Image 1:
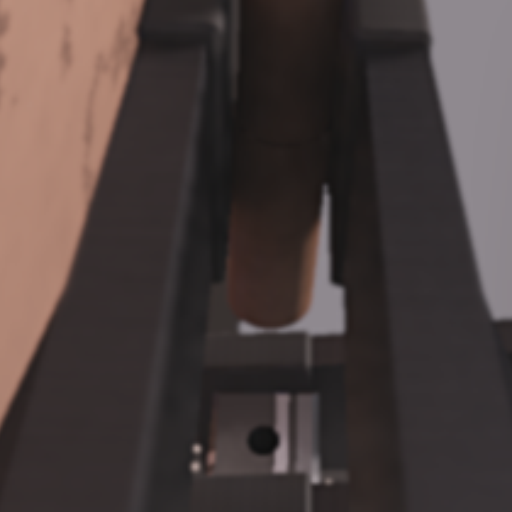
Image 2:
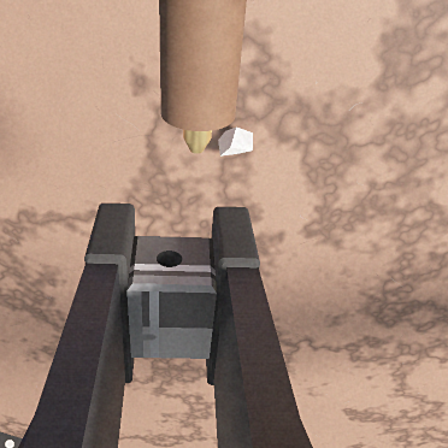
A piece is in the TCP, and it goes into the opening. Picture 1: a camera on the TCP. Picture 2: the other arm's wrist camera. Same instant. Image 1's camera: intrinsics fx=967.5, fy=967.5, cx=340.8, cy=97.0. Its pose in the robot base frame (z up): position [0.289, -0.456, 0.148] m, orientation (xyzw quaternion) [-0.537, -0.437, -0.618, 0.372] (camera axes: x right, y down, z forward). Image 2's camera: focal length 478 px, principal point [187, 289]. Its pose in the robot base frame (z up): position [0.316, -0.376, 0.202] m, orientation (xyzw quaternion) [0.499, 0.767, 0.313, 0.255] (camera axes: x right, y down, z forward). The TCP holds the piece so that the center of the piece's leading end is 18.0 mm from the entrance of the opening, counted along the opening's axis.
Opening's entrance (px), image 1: [263, 440]
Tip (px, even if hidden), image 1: [268, 322]
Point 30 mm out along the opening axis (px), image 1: [267, 273]
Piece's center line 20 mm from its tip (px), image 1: [277, 194]
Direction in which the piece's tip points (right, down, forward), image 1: [-0.09, 0.76, 0.65]
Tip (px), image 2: [196, 150]
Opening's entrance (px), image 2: [169, 258]
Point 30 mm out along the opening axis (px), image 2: [173, 47]
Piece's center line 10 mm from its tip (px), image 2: [199, 68]
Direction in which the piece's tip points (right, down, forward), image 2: [-0.02, 0.70, 0.71]
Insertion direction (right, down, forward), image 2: [-0.04, 0.72, 0.69]
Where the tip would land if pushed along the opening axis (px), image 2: [190, 259]
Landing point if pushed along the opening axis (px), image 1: [266, 416]
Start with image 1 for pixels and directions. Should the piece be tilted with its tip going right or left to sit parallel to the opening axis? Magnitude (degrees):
2 degrees right
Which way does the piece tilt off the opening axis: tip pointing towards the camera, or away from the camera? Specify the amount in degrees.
1 degree away
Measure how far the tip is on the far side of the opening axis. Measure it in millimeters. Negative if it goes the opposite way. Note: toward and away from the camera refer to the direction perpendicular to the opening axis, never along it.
3.2
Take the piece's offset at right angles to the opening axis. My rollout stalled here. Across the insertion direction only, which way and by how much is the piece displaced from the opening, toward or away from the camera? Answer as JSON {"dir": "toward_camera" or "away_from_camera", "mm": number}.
{"dir": "away_from_camera", "mm": 3.2}
